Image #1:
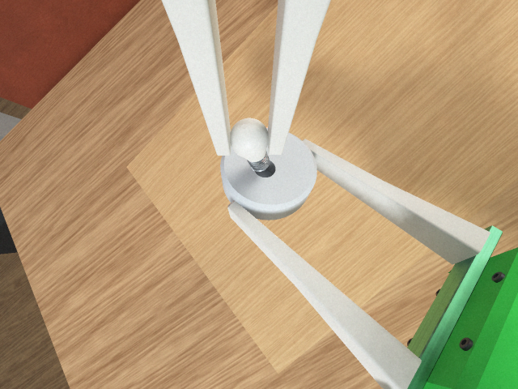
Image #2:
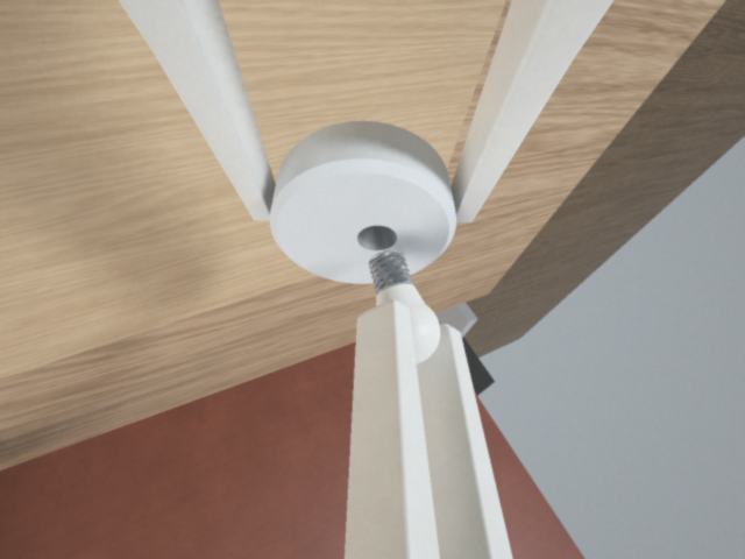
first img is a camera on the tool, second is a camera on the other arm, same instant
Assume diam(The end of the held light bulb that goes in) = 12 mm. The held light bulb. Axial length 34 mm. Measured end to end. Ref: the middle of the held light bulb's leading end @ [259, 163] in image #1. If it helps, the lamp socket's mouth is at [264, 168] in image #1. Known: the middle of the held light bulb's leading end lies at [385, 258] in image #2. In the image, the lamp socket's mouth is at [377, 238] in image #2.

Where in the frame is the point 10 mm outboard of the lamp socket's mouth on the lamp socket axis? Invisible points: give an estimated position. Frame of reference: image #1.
[266, 158]
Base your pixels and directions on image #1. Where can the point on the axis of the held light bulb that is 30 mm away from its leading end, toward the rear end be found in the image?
[246, 131]
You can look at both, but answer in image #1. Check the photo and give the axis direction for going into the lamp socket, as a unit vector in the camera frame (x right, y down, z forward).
[-0.05, 0.44, 0.90]
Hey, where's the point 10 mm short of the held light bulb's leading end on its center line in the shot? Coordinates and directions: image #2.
[393, 286]
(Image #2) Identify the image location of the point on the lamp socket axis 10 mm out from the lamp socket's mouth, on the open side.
[377, 264]
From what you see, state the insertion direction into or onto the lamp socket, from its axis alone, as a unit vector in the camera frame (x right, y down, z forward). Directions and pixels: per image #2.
[0.00, -0.84, 0.54]
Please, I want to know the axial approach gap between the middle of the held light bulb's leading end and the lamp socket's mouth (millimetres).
6 mm
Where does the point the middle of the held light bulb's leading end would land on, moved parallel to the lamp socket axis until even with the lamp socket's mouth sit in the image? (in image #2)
[385, 242]
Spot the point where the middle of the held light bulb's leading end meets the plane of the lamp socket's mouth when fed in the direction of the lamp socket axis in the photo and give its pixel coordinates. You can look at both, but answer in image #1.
[259, 168]
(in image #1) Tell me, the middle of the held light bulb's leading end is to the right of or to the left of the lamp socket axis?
Left
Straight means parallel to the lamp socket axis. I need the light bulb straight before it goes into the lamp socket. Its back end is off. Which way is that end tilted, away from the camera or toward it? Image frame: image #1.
Toward the camera.
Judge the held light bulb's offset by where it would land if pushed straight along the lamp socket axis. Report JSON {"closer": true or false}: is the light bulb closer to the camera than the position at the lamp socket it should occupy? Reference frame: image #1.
{"closer": true}
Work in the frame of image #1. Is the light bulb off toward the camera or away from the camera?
toward the camera
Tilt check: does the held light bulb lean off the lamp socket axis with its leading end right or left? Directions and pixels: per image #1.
Right
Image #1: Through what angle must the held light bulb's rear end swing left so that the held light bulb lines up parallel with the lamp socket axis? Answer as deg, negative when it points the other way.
-15
